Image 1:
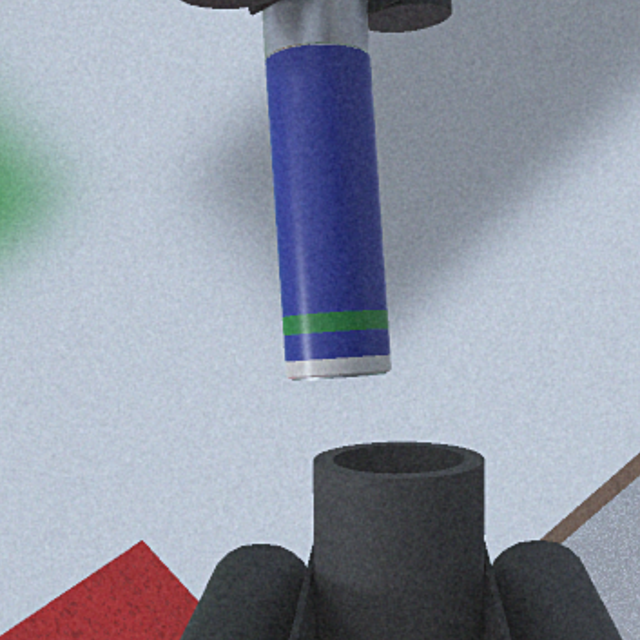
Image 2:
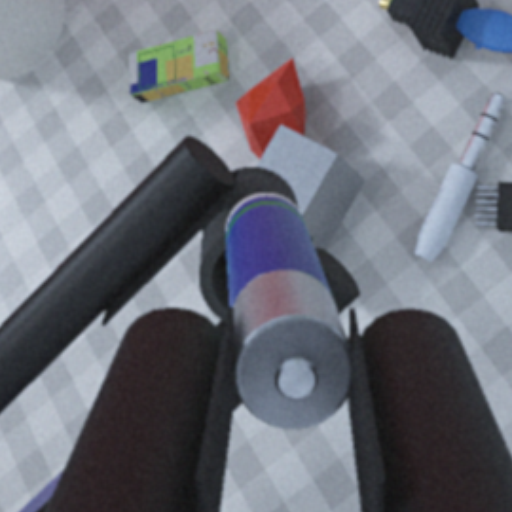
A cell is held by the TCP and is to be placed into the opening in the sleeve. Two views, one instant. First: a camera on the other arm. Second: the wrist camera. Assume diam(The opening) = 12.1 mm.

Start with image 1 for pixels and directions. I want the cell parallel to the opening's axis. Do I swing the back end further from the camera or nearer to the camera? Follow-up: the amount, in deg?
6° nearer

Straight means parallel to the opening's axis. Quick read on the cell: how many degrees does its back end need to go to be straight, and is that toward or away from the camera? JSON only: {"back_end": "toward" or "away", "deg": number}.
{"back_end": "toward", "deg": 6}

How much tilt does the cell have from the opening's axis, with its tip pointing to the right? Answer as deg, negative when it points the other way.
3

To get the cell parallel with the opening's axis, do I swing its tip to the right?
No

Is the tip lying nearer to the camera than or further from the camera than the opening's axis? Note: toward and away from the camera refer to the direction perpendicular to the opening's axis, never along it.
Further
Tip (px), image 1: (339, 376)
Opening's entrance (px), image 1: (398, 458)
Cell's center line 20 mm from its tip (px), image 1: (325, 176)
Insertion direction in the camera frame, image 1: [0.01, 1.00, 0.09]
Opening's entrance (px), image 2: (254, 278)
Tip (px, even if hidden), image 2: (265, 231)
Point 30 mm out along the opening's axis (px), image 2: (261, 397)
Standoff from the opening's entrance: 6.5 mm
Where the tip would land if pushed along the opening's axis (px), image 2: (263, 212)
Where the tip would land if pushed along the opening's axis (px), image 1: (340, 441)

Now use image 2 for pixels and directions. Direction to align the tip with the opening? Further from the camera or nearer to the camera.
Further

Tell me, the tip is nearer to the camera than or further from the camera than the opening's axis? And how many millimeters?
9.7 mm nearer

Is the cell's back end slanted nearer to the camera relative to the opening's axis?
Yes
